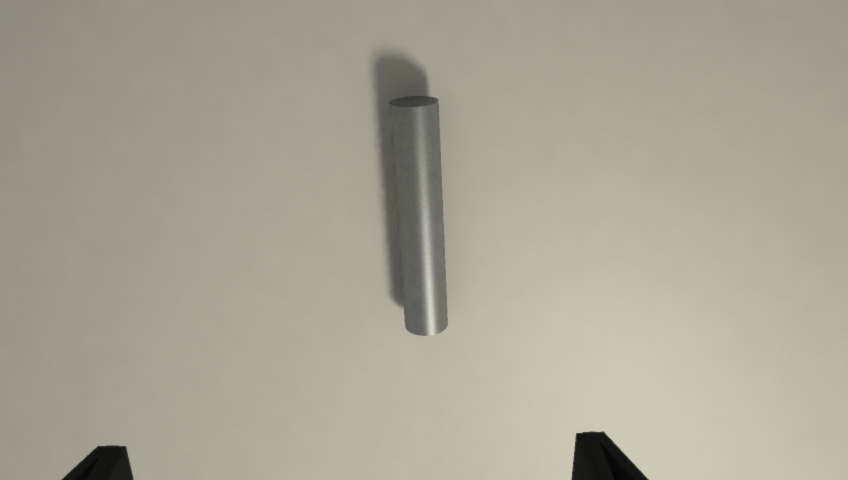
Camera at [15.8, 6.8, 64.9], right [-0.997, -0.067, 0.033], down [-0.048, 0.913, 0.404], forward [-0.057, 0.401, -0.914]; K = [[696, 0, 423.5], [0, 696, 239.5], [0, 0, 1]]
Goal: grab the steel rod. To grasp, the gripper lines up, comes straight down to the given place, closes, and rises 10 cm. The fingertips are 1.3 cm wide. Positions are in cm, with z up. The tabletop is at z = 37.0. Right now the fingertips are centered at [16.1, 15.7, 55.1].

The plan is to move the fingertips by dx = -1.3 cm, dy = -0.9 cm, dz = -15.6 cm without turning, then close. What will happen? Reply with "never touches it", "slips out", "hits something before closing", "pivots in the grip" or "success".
never touches it
